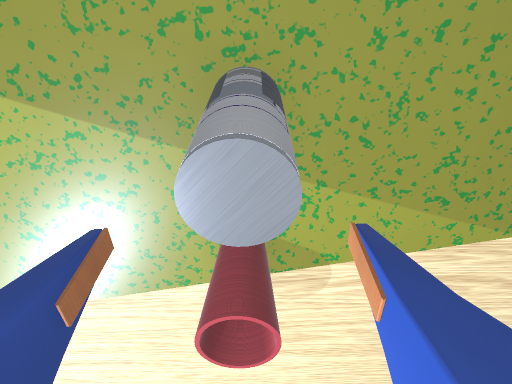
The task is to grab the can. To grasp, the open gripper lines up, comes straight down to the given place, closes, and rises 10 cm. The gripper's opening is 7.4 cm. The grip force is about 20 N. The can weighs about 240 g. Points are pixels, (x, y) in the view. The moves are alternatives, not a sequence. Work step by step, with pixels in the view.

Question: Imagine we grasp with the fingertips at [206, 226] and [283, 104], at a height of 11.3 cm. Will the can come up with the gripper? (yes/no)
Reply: Way in: clear.
The fingers overlap it by 2.1 cm from their tips.
Width at the pads: 5.2 cm
Once gripped, the pads press on it head-on.
Weight: about 240 g
Center of mass: [243, 136], 0.0 cm horizontally from the middle of where it's gripped
The pads can hold that.
Answer: yes

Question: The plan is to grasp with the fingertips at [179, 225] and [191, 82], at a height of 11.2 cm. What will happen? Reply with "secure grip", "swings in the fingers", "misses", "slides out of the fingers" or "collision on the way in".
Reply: Way in: clear.
The fingers overlap it by 2.2 cm from their tips.
They meet a corner or a slope.
That's too steep for friction to hold.
Answer: slides out of the fingers

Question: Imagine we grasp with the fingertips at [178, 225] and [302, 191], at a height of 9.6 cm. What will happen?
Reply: Way in: clear.
The fingers overlap it by 3.8 cm from their tips.
They only catch its edge, so the first finger pushes it aside.
Answer: A finger catches its edge, and pushes it aside.

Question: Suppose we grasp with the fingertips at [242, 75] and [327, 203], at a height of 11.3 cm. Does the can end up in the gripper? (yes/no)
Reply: Way in: clear.
The fingers overlap it by 2.1 cm from their tips.
They meet a corner or a slope.
That's too steep for friction to hold.
Answer: no
